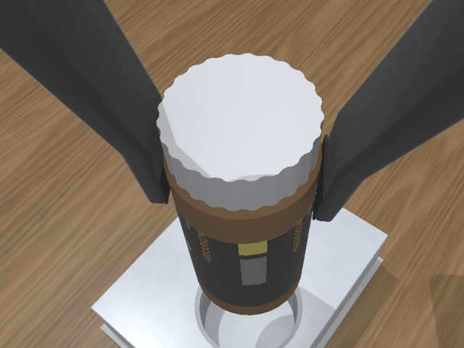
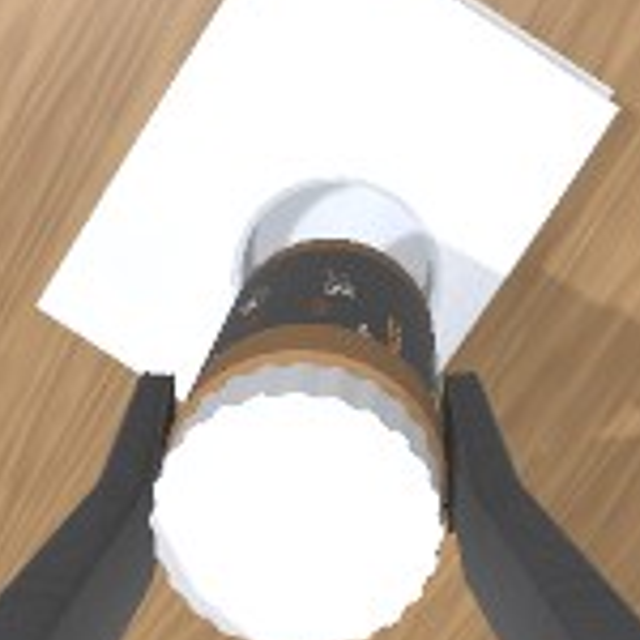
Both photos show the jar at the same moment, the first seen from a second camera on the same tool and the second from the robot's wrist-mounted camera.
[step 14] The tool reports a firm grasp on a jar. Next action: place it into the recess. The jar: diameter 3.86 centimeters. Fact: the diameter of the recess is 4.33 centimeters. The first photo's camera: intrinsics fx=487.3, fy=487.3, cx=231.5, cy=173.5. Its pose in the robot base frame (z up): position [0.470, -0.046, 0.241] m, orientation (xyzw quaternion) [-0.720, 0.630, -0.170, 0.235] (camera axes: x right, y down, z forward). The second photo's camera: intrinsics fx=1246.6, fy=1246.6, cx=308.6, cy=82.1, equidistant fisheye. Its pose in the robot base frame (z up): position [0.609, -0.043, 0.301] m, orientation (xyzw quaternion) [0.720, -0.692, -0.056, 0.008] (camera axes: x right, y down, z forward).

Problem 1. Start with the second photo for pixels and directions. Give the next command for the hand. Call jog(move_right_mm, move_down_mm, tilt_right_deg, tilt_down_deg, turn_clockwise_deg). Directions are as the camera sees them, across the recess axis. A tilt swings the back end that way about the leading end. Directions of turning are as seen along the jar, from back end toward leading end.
jog(-1.2, 0.2, 0, 0, 0)
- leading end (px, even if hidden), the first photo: (248, 264)
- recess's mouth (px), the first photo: (248, 303)
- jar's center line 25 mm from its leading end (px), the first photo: (246, 233)
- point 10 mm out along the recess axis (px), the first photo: (247, 295)
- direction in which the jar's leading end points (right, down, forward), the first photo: [0.05, 0.55, 0.83]
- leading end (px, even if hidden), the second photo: (331, 334)
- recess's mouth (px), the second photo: (336, 280)
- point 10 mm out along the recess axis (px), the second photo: (334, 291)
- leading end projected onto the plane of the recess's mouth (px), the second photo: (341, 279)
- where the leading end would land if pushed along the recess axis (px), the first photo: (250, 303)
